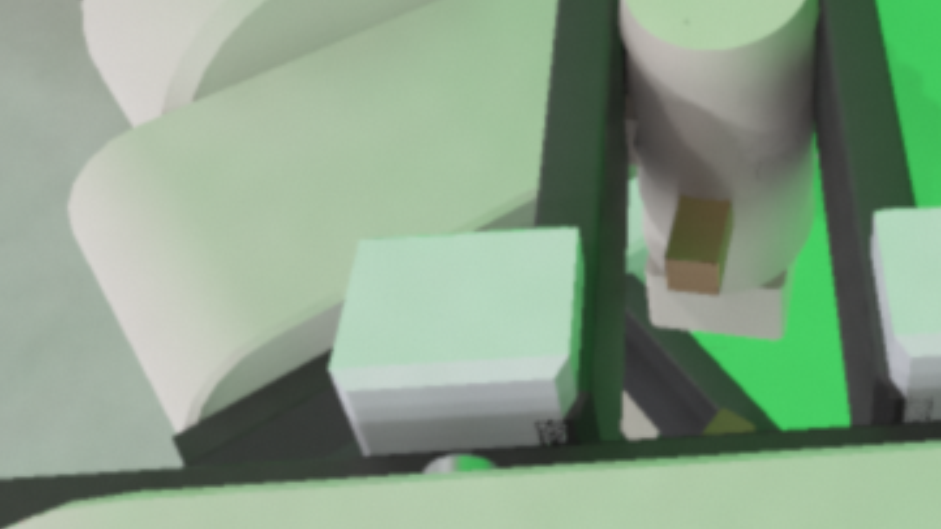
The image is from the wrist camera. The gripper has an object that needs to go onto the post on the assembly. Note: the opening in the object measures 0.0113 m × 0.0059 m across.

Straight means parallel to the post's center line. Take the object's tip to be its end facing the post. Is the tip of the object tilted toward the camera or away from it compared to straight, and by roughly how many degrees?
Away from the camera, 3°
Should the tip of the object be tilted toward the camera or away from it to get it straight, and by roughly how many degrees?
Toward the camera, 3°
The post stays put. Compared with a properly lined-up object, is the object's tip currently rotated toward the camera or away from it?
The tip is rotated 3° away from the camera.
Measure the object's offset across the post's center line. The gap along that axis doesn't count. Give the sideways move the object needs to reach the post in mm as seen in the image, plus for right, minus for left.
-1.6 mm
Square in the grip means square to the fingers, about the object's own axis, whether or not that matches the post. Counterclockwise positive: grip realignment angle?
+12°
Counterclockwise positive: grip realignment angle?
+12°
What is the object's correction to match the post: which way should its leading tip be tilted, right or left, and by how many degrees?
Left, 2 degrees
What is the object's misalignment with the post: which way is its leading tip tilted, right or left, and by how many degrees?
Right, 2 degrees
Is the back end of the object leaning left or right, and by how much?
Left, 2°
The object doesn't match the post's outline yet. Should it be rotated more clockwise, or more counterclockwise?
It should be rotated more clockwise.
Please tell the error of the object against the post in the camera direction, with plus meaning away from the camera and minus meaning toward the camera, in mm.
+5.3 mm
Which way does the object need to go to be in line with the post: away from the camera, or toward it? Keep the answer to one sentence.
It needs to go toward the camera.
